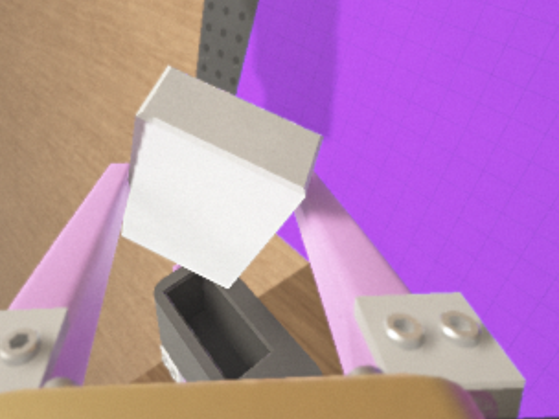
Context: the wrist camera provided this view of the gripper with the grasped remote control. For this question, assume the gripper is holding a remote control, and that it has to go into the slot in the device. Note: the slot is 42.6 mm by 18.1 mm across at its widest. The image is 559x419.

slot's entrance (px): (215, 319)
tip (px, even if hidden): (183, 240)
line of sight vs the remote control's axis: 20.0°
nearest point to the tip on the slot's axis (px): (213, 264)
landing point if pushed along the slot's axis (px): (188, 296)

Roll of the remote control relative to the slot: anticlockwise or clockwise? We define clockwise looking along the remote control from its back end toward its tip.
anticlockwise

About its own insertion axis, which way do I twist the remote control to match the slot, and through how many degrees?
Clockwise, through 32.2 degrees.

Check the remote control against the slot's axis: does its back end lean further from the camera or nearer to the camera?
nearer

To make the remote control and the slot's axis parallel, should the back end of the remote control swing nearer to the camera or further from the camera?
further

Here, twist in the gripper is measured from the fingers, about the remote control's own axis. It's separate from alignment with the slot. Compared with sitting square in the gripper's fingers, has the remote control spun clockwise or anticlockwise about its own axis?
clockwise

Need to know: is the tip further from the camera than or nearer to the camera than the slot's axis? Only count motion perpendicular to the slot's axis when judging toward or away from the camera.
further

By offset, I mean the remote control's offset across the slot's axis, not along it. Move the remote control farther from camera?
No

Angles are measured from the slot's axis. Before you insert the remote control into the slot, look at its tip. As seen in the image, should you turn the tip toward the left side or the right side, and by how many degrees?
The right side, 10.5 degrees

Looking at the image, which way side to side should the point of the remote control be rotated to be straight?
Right

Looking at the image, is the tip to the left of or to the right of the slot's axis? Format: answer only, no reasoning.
left

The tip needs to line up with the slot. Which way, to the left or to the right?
right
